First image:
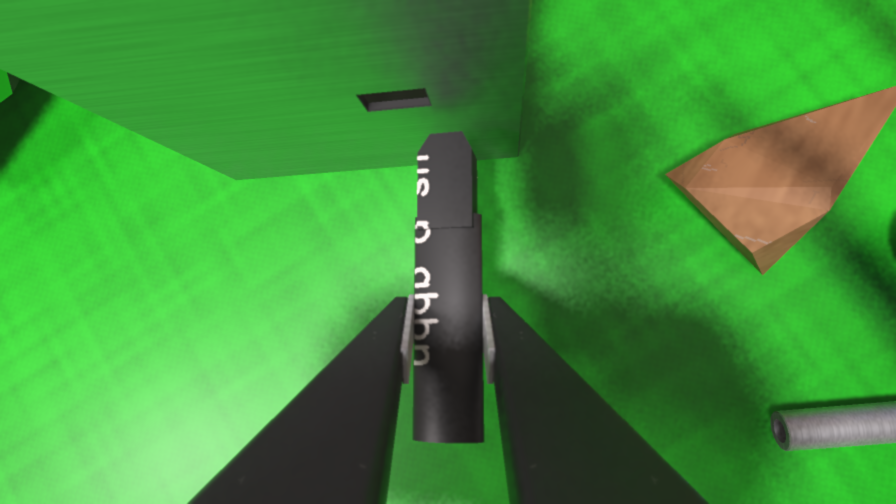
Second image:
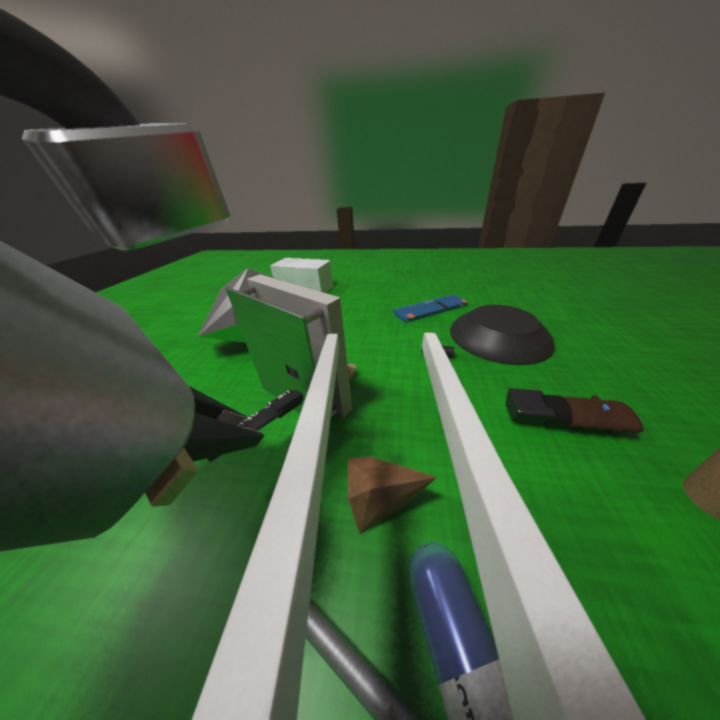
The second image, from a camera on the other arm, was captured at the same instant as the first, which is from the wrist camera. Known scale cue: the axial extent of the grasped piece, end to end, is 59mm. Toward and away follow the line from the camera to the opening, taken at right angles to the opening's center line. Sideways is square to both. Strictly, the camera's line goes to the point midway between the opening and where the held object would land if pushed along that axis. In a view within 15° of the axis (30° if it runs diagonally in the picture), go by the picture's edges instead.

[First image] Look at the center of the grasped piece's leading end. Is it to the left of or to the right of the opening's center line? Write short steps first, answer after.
Leading end at [447, 136], opening at [395, 100]
Gap along the axis ≈ 3.6 mm
Pushed straight in, it lands at [447, 119]
Its miss has a component of 50.7 px to the right
Scale that way ≈ 5.14 px/mm
Offset = 50.7 / 5.14 = 9.9 mm
So: right
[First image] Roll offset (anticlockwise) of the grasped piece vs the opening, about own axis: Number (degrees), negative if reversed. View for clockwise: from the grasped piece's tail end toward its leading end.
6
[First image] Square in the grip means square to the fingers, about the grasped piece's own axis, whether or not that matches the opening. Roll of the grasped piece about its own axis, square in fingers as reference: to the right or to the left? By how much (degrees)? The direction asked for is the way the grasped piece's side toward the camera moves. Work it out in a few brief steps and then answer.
Across its leading end, its midline runs from [432, 137] to [463, 134]
Square in the fingers, that would run from [431, 136] to [464, 136]
So it's rolled about 12° to the left
So: left, 12°
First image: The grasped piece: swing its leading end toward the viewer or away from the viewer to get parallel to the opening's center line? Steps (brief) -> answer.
Leading end at [447, 136]
50 mm back along its center line: [447, 388]
If it were straight, that would be at [461, 385]
The difference has a component of 2.5 px toward the viewer
At about 0.77 px/mm, that's 2.5 / 0.77 = 3.2 mm
Its tail end leans asin(3.2 / 50) = 4° that way, so its leading end points away from the viewer
So: toward
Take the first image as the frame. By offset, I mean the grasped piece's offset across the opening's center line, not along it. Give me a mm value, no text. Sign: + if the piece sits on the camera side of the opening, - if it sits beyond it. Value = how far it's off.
-10.7
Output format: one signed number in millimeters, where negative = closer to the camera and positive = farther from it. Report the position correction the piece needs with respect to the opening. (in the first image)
-10.7
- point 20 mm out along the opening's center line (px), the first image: [399, 207]
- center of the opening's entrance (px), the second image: [292, 372]
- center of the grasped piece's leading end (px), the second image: [300, 393]
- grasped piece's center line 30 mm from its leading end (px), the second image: [258, 420]
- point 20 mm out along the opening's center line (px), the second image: [266, 390]
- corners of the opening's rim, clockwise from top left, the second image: [285, 364], [297, 371], [299, 380], [288, 373]
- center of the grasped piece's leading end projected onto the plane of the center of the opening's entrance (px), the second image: [304, 390]
